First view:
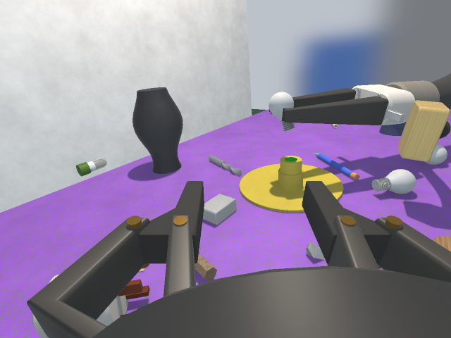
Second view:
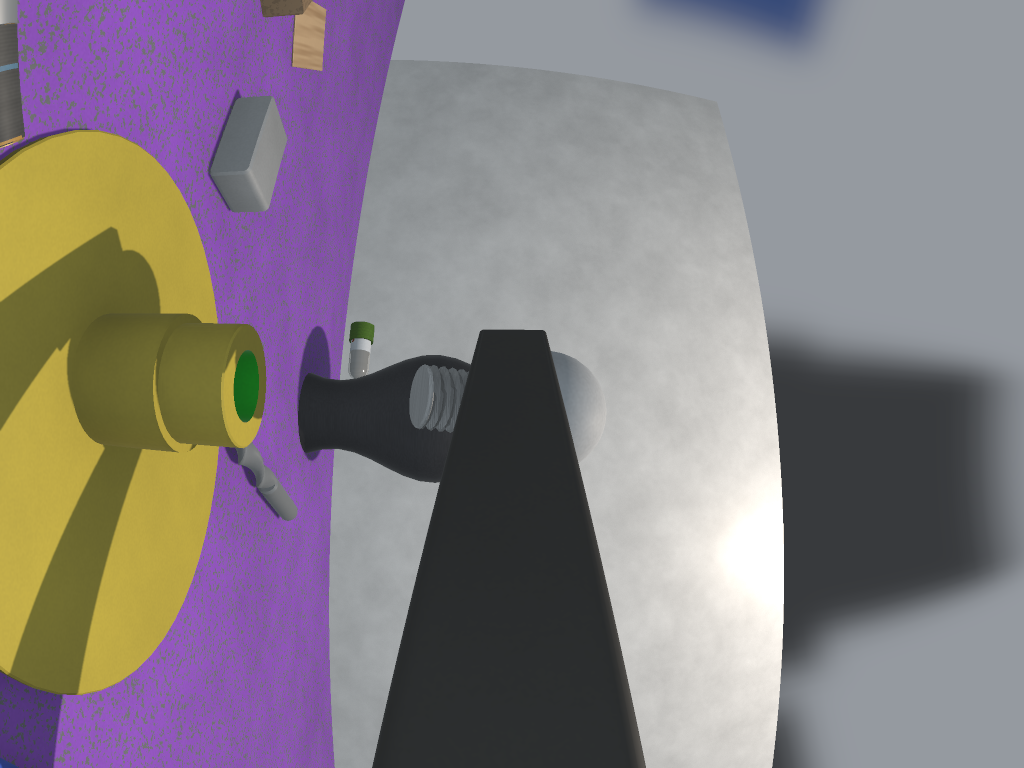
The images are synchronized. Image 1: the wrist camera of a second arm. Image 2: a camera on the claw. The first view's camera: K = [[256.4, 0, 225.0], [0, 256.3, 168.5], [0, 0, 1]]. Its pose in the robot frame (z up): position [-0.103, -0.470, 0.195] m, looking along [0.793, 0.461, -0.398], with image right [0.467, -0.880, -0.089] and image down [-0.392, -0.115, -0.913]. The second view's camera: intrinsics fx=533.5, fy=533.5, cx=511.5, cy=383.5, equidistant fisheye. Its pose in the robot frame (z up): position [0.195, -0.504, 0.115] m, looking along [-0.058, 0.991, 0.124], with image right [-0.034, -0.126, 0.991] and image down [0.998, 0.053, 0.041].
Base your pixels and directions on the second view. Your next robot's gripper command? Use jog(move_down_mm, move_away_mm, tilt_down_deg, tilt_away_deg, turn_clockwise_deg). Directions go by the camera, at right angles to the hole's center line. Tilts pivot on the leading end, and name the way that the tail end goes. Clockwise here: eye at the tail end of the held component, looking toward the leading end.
jog(-0.5, -1.8, -5, -21, 0)
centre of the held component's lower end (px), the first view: (289, 129)
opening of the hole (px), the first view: (290, 159)
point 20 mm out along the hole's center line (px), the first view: (291, 144)
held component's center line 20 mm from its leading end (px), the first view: (284, 113)
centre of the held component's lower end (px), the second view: (418, 396)
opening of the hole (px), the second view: (247, 386)
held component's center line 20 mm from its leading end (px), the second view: (503, 406)
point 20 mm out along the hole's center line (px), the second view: (335, 390)
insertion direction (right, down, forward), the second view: [-0.99, -0.04, -0.12]
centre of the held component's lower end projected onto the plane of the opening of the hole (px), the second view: (249, 388)
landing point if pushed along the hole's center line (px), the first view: (289, 159)
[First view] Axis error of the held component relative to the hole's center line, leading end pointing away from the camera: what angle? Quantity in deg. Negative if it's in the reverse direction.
-10
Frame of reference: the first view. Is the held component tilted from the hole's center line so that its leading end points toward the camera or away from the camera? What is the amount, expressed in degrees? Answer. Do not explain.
toward, 10°
